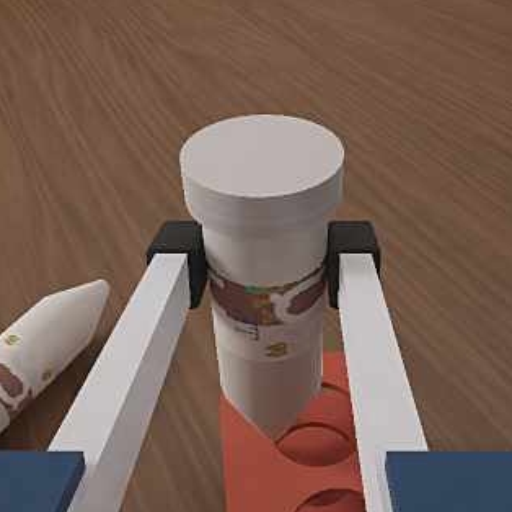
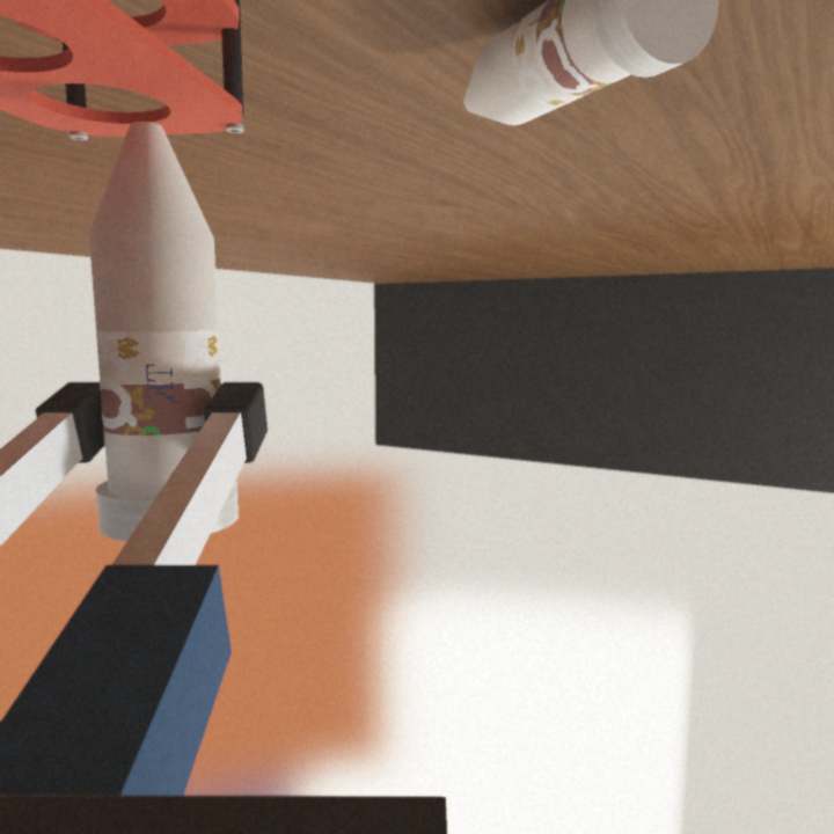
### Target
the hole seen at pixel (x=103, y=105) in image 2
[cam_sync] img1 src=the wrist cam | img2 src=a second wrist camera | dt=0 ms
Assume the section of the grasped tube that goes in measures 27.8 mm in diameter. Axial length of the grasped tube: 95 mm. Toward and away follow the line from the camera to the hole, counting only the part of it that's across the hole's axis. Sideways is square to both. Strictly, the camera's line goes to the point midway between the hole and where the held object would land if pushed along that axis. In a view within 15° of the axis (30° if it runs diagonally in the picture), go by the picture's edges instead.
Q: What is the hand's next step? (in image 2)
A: Shift the grasped tube 0.91 cm left and 1.19 cm farther from the camera. Then guide it straight in.
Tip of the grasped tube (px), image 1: [274, 430]
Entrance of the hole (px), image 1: [316, 421]
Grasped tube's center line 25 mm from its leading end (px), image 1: [271, 375]
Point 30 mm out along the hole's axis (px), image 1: [318, 358]
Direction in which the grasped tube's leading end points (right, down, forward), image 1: [0.00, 0.80, 0.59]
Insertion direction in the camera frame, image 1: [0.00, 0.79, 0.61]
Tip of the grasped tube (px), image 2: [146, 125]
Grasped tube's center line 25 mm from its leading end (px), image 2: [153, 237]
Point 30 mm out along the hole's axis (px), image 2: [111, 233]
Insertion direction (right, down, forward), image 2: [0.00, -0.99, -0.14]
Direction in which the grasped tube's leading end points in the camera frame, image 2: [0.00, -0.99, -0.16]
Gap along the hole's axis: 0.67 cm
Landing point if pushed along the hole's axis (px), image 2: [144, 94]
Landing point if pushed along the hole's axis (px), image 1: [274, 443]
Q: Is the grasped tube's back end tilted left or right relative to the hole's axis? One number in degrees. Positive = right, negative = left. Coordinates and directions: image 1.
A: 0
